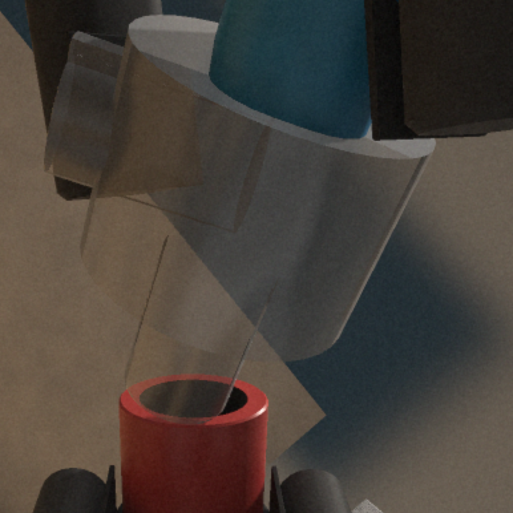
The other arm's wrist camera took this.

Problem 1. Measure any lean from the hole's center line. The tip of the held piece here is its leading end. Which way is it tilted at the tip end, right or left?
left

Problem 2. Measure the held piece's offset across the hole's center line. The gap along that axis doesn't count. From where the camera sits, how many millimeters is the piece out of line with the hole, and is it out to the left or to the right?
3.4 mm, to the left

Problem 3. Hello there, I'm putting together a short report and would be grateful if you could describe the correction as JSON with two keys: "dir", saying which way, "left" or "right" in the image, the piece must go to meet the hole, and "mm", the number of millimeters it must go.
{"dir": "right", "mm": 3.4}

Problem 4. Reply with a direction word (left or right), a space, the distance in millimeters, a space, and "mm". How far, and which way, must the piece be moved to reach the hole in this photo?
right 3.4 mm

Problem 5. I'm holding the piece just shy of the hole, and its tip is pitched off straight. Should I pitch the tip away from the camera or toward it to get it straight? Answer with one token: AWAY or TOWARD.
TOWARD

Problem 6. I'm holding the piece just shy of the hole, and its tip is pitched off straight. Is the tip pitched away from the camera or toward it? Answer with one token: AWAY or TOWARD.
AWAY

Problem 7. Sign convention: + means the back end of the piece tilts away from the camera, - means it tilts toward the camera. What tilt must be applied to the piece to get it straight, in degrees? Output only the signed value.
+18

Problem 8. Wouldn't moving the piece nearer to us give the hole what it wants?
No

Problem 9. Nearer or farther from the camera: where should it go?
farther

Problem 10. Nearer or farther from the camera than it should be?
nearer
